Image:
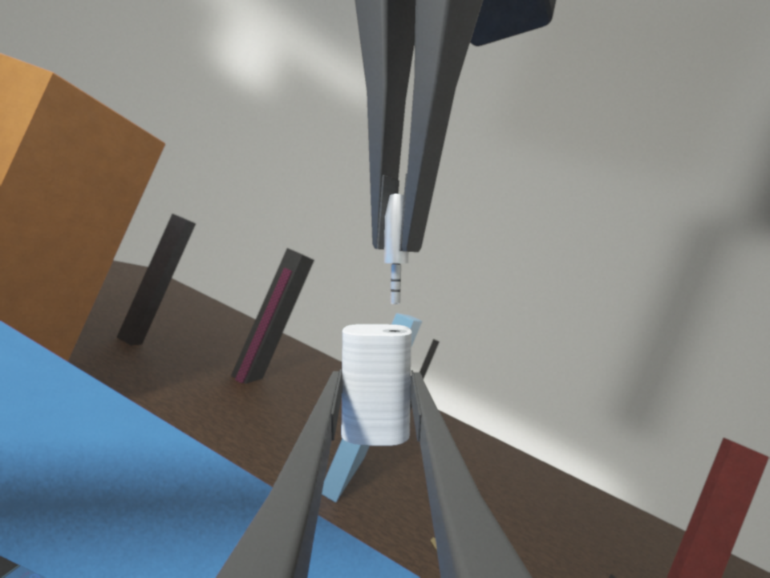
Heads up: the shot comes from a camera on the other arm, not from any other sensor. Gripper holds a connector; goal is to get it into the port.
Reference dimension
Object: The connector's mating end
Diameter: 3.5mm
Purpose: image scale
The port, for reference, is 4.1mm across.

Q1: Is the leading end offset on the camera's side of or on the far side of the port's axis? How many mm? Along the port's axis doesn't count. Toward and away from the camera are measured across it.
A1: 0 mm
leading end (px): (395, 304)
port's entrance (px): (394, 331)
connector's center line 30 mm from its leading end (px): (397, 215)
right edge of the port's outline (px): (400, 331)
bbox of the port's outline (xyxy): [388, 330, 400, 332]
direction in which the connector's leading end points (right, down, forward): [-0.02, 1.00, 0.05]
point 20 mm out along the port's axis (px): (395, 273)
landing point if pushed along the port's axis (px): (394, 331)
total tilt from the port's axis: 0.5°
